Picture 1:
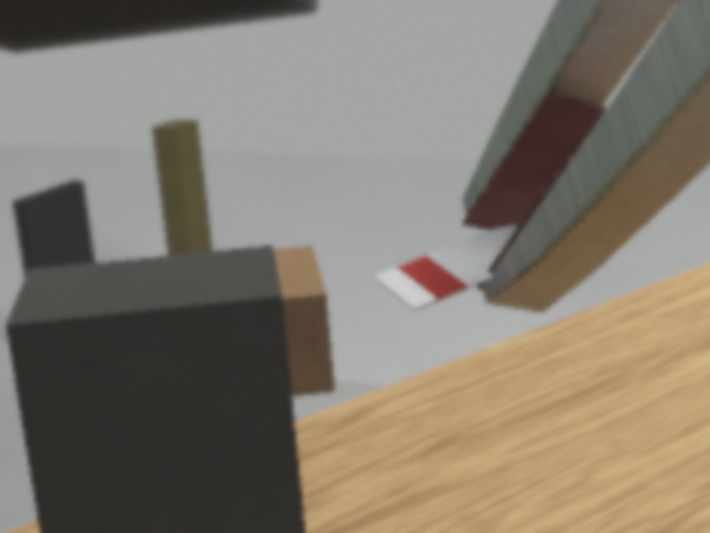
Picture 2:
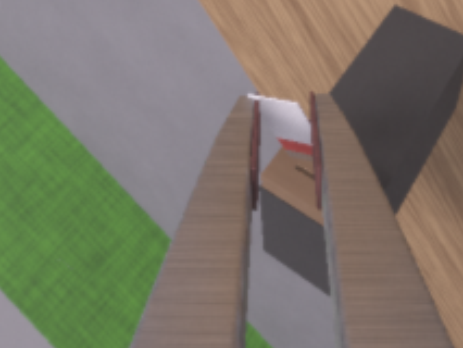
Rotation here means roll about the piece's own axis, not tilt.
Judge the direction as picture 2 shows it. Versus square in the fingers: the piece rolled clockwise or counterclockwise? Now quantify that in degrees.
Clockwise, 25°

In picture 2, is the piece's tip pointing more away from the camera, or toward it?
Away

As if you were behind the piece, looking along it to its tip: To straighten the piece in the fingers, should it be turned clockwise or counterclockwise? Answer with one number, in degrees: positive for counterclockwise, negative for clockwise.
25
